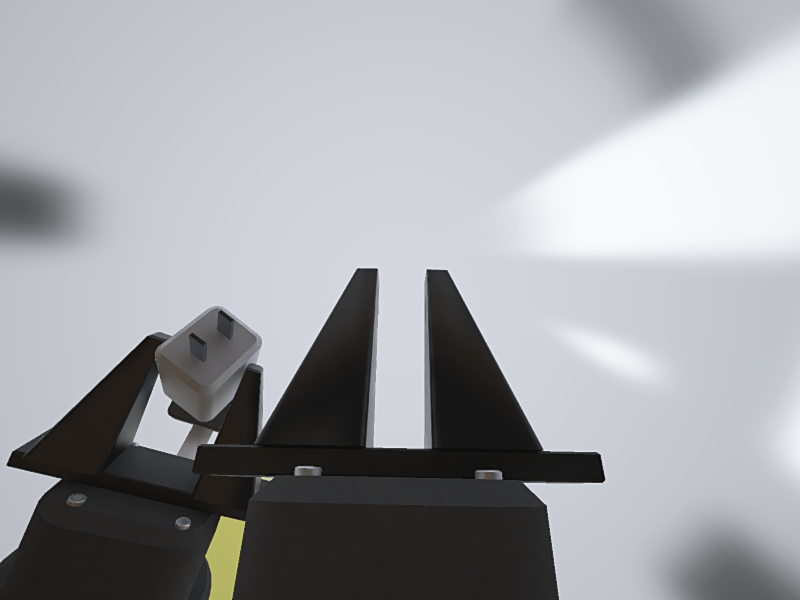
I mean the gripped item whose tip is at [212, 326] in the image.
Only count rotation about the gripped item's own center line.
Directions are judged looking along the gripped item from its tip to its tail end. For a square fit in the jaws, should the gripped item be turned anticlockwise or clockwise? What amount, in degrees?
anticlockwise, 21°
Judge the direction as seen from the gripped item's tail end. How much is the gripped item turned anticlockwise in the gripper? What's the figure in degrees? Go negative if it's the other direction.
21
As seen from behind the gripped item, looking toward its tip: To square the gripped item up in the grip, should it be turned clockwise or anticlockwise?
clockwise
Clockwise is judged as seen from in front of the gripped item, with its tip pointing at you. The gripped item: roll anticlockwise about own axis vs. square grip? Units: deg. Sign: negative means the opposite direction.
-21
